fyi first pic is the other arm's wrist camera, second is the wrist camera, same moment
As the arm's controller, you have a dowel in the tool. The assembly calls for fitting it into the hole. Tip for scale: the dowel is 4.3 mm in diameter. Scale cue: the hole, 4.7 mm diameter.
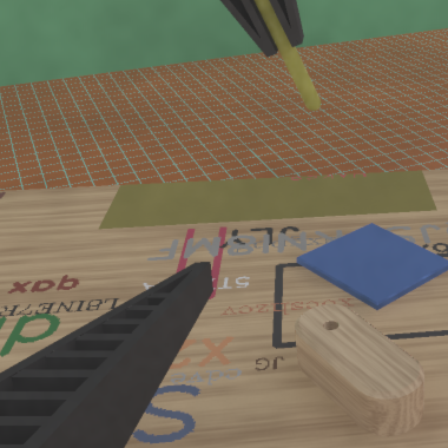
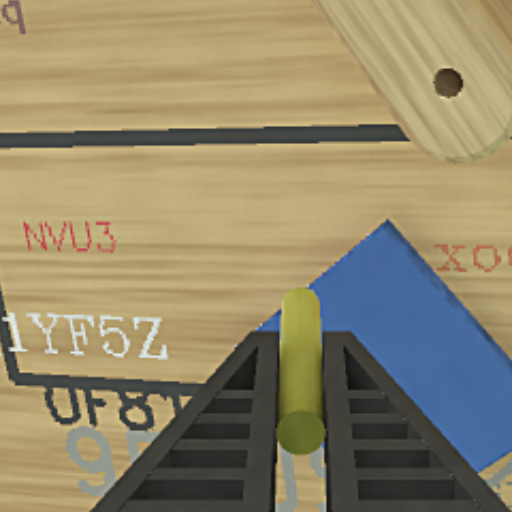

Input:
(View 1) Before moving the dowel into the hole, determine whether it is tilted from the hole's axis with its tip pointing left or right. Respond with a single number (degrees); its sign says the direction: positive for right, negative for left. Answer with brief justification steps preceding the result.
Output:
Tip at (316, 109)
20 mm back along its center line: (284, 42)
If it were straight, that would be at (312, 35)
The difference has a component of 28.4 px left
At about 3.88 px/mm, that's 28.4 / 3.88 = 7.3 mm
Its tail end leans asin(7.3 / 20) = 21° that way, so its tip points right
Answer: +21
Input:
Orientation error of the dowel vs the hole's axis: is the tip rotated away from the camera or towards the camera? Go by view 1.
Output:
Away
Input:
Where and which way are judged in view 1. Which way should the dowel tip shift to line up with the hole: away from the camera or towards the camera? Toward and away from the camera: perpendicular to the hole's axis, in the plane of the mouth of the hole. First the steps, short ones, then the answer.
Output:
View 1: tip at (316, 109), hole at (330, 325)
View 2: tip at (300, 300), hole at (447, 83)
Let g be the gap along the axis, d the offset away from view 1's camera, and s the offset to the right in view 1
s ≈ -0.6 mm
In view 1 it looks 59.3 mm out along the axis: 0.8 g + 0.59 d = 59.3
In view 2 it looks 6.8 mm across the axis (down is positive): 0.77 d - 0.64 s = 6.8
Solving: g = 68.0 mm, d = 8.3 mm
Answer: Towards
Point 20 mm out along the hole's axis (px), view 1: (327, 271)
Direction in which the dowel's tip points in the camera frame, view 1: [0.35, 0.75, 0.56]
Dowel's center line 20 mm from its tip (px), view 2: (300, 365)
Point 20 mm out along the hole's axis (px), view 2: (410, 117)
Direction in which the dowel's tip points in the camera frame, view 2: [0.00, -0.34, 0.94]
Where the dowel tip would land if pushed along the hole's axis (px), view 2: (455, 136)
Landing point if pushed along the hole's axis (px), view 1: (328, 310)
